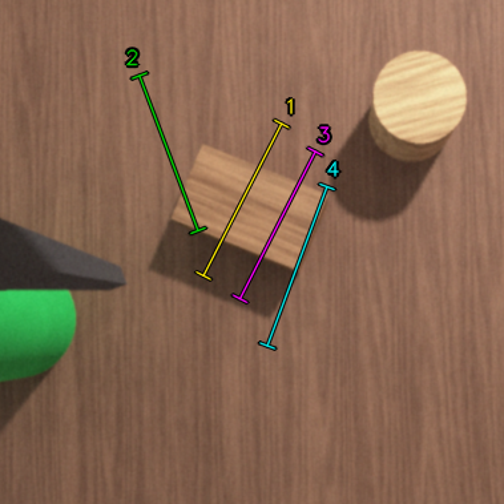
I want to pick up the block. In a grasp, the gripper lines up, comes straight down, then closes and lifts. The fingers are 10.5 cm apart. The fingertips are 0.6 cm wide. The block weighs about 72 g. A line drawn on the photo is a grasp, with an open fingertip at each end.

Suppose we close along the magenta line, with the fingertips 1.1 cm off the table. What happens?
It's held firmly, and lifts cleanly.
